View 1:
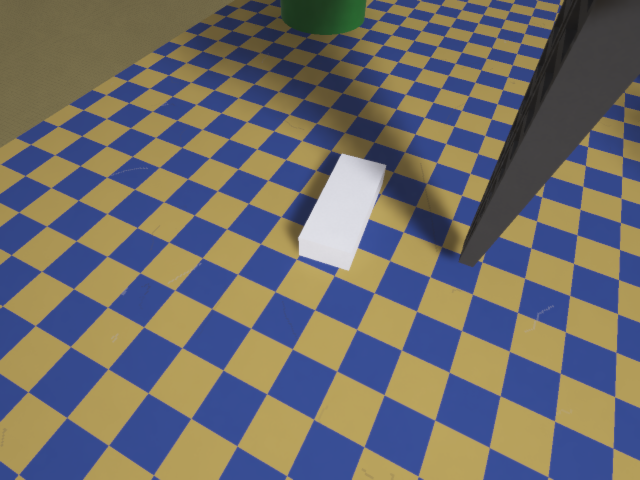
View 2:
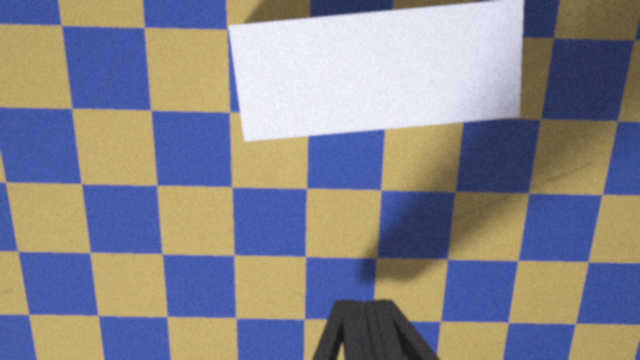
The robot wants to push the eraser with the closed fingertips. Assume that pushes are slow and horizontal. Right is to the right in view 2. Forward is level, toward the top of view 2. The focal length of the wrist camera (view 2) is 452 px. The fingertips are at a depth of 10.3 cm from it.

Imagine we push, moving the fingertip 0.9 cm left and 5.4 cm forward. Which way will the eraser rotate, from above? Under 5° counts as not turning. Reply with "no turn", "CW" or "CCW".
CW
